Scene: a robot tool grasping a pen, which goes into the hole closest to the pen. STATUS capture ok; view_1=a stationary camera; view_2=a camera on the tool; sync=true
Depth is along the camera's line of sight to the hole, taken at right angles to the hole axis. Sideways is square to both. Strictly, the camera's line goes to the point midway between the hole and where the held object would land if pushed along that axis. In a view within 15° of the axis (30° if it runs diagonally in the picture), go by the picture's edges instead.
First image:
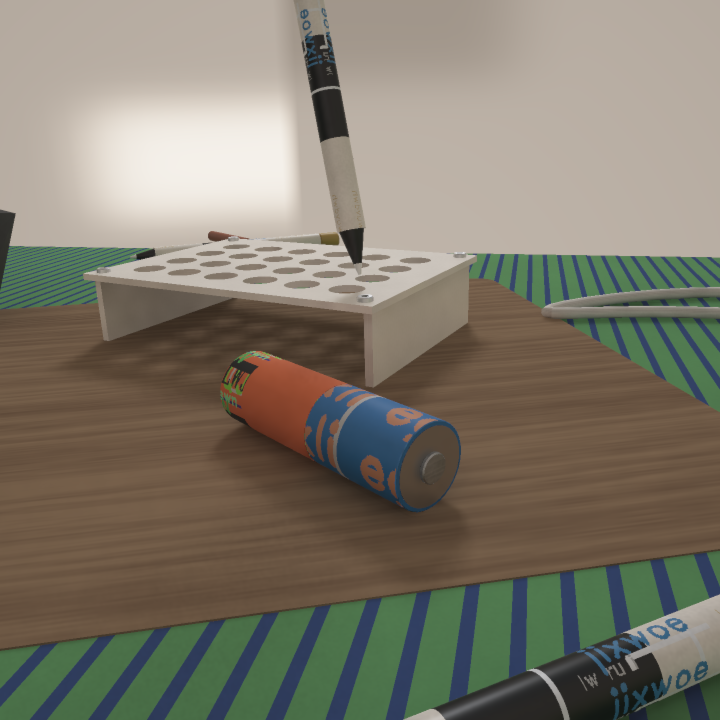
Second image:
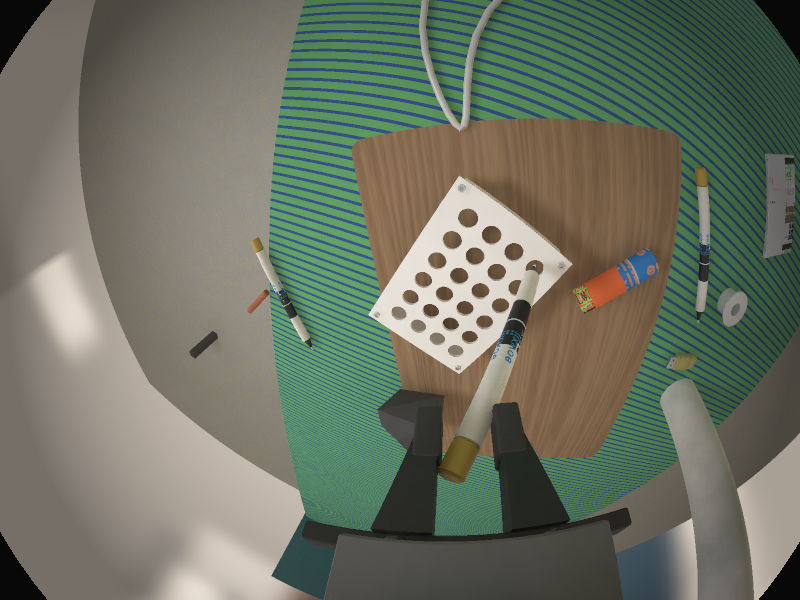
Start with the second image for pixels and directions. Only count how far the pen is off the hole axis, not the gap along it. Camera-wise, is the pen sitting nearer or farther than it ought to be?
nearer
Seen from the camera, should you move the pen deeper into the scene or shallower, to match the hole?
Deeper
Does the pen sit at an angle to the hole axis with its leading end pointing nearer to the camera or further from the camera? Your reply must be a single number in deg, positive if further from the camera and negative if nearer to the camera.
-2
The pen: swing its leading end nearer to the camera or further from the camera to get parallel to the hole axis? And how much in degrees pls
further, 2°
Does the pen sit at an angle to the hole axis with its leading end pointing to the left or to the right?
right
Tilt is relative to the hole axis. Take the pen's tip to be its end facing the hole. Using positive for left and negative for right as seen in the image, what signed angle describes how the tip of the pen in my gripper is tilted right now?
-16°
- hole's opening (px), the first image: (346, 289)
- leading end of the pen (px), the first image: (359, 274)
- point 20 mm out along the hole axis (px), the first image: (344, 229)
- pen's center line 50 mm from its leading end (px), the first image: (332, 125)
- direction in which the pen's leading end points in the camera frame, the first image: [0.18, 0.98, 0.09]
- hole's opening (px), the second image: (534, 269)
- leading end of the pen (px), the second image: (534, 265)
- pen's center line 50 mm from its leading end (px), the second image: (519, 313)
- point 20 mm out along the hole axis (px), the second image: (538, 282)
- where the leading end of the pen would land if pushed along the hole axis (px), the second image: (534, 262)
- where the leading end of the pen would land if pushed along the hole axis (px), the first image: (360, 287)
